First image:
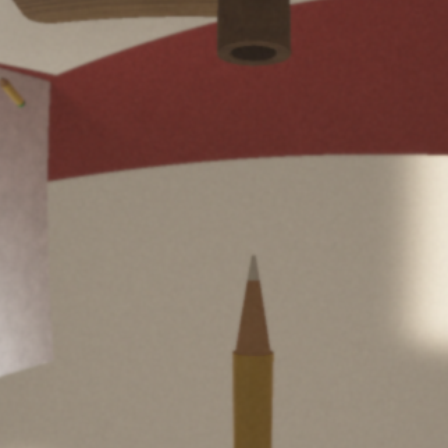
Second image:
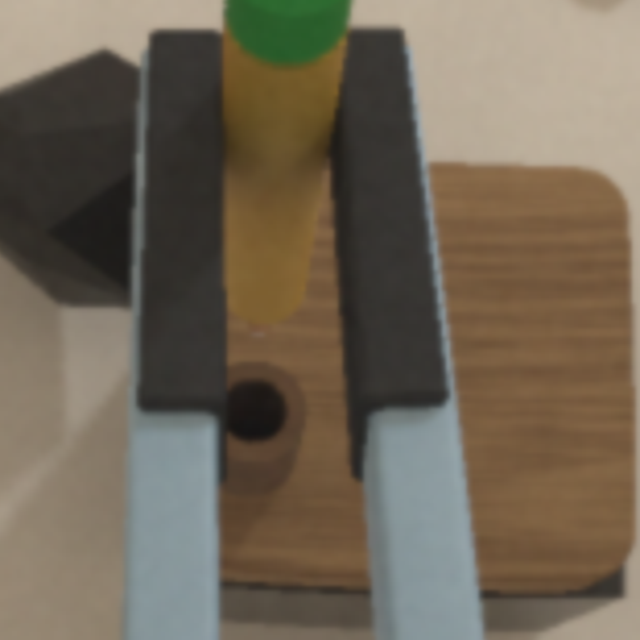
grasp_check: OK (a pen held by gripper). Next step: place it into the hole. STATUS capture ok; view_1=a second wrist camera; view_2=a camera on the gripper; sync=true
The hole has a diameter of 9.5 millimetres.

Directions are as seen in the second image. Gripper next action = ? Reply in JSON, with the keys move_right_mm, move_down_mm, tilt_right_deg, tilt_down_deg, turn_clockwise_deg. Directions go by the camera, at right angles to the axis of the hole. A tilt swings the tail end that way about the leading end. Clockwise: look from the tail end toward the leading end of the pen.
{"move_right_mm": 0.0, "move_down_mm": 0.3, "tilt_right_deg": 0, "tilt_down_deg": 0, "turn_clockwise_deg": 0}
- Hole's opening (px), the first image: [254, 54]
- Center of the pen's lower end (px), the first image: [253, 255]
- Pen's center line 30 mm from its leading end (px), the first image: [252, 399]
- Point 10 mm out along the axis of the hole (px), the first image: [254, 98]
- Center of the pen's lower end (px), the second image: [259, 333]
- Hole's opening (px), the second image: [253, 411]
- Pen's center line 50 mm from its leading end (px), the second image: [272, 189]
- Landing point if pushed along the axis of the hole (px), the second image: [253, 408]
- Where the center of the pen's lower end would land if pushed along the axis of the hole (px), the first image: [253, 54]

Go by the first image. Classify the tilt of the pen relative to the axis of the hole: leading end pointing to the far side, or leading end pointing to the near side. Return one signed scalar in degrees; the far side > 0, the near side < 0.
0
